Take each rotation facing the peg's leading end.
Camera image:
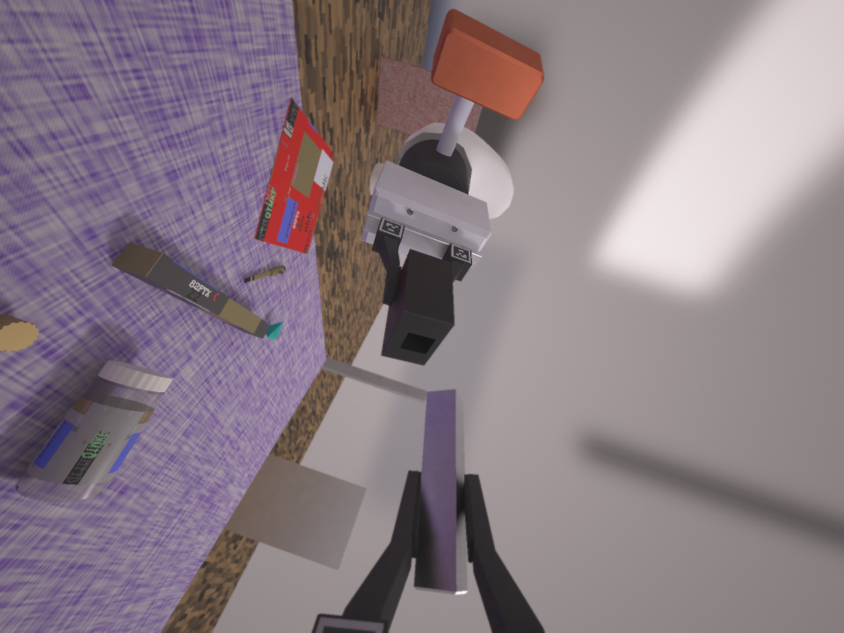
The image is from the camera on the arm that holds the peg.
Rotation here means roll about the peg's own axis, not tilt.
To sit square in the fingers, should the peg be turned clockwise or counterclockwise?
Counterclockwise
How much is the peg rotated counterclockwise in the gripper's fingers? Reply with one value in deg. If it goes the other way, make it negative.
-17.4
